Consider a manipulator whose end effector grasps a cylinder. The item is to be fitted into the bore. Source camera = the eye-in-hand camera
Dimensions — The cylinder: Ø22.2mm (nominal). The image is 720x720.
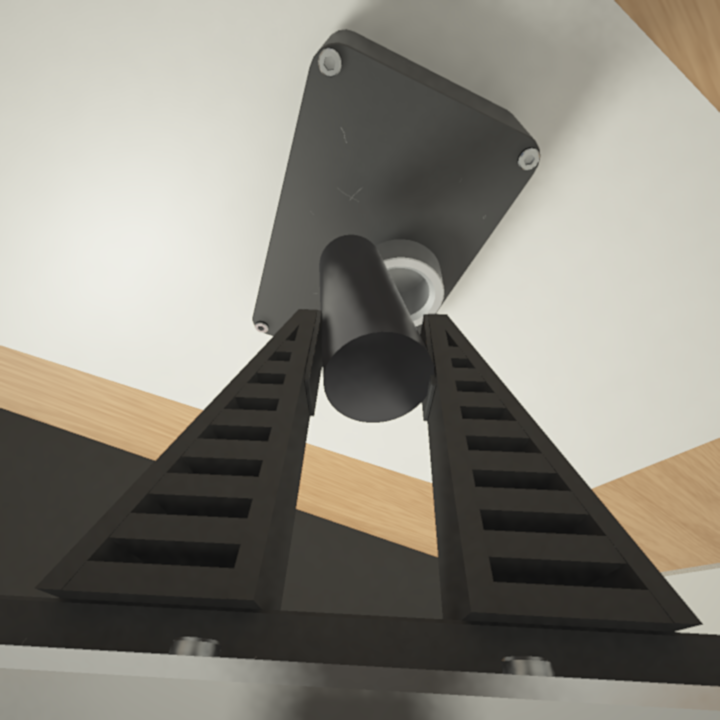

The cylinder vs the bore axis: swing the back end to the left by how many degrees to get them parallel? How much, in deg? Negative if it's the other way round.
9
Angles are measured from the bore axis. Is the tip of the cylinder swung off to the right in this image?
No.
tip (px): (350, 266)
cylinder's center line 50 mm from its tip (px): (367, 334)
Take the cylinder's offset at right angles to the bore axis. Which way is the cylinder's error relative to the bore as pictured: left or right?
Left
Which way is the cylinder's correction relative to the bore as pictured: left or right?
Right
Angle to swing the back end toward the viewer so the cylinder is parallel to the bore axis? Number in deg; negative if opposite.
-14
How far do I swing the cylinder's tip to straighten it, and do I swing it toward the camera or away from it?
14°, toward the camera
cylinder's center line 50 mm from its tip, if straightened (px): (338, 373)
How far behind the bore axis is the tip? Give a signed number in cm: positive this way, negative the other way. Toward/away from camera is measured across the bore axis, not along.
-2.0
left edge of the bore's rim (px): (368, 296)
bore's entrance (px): (398, 297)
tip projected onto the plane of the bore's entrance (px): (352, 253)
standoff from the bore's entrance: 0.9 cm
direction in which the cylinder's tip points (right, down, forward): [-0.11, -0.53, 0.84]
